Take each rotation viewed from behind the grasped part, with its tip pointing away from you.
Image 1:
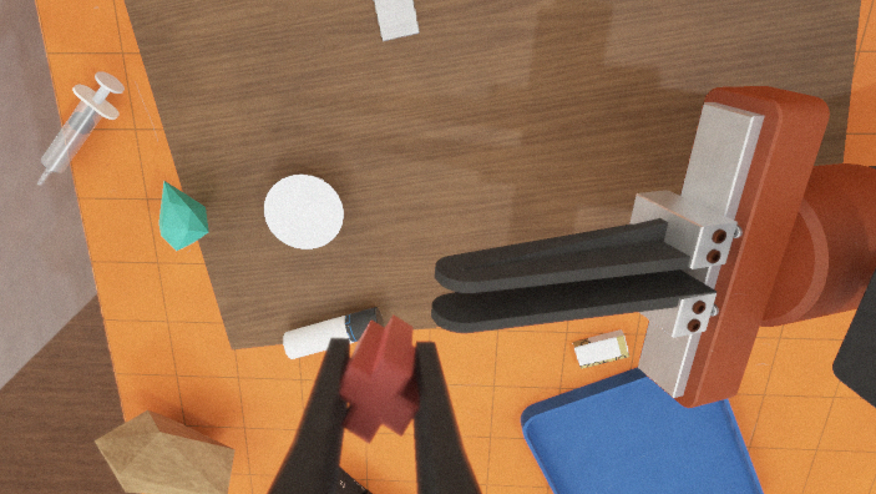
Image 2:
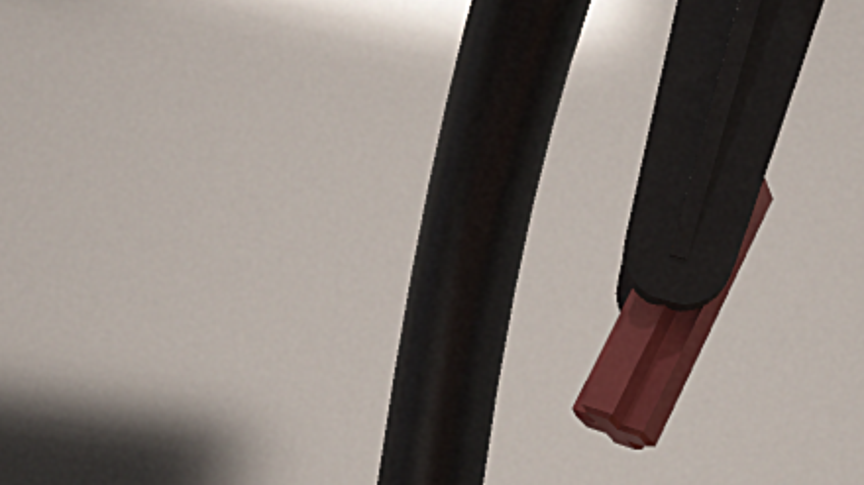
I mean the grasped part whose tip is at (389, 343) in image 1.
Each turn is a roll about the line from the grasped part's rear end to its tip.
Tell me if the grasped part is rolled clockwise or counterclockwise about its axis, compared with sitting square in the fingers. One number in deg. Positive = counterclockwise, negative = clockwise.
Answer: -29
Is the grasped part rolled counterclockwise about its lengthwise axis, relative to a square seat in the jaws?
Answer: No
